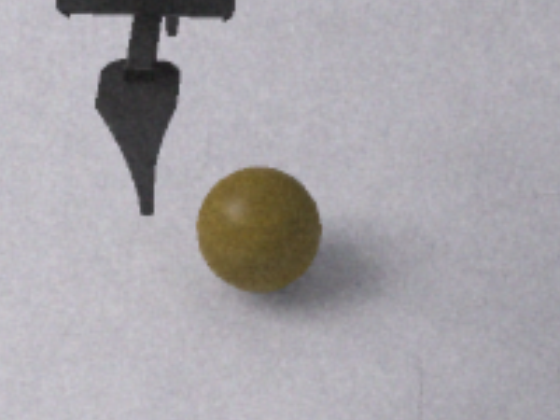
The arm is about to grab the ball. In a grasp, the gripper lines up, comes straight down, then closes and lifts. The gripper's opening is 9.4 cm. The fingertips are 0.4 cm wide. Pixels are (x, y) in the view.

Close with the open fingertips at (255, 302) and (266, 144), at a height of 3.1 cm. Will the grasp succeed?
Yes.
